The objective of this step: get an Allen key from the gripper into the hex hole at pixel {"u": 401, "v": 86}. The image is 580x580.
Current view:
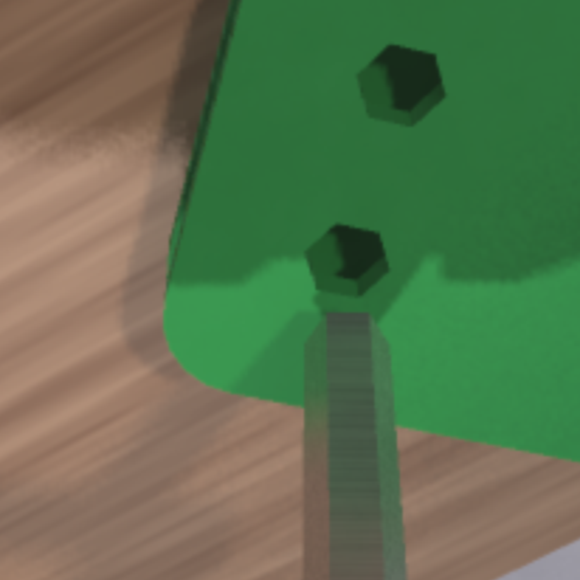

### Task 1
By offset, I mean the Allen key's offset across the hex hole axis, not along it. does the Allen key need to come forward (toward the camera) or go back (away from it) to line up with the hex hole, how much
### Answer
forward, 19.8 mm
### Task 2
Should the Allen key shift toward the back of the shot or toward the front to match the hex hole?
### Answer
Toward the front
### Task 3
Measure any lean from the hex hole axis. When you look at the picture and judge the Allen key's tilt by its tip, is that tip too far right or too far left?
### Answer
The tip is too far right.
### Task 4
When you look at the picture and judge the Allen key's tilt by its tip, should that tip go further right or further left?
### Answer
The tip should go further left.
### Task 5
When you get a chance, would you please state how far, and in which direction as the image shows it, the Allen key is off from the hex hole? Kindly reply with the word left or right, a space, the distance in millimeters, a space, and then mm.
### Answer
left 7.9 mm
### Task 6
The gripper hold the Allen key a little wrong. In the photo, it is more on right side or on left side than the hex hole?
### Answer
Left side
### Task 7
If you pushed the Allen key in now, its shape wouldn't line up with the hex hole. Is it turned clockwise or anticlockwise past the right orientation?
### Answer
It's turned anticlockwise past it.
